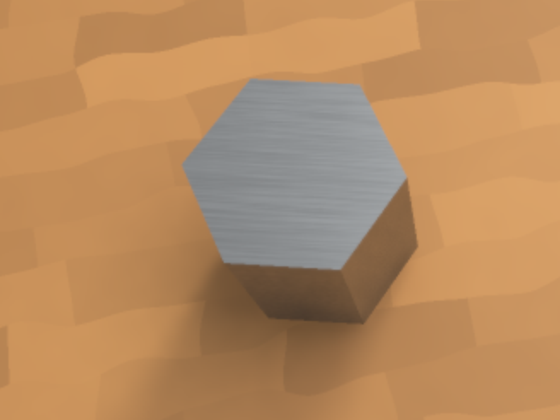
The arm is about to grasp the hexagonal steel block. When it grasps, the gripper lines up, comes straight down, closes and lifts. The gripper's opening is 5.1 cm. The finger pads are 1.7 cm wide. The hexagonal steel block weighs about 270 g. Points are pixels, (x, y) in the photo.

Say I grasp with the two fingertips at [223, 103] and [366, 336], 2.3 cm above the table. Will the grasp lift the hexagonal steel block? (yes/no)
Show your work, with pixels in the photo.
Way in: clear.
The fingers overlap it by 1.8 cm from their tips.
Width at the pads: 3.6 cm
Once gripped, the pads press on it head-on.
Weight: about 270 g
Center of mass: [311, 209], 0.3 cm horizontally from the middle of where it's gripped
The pads can hold that.
Answer: yes
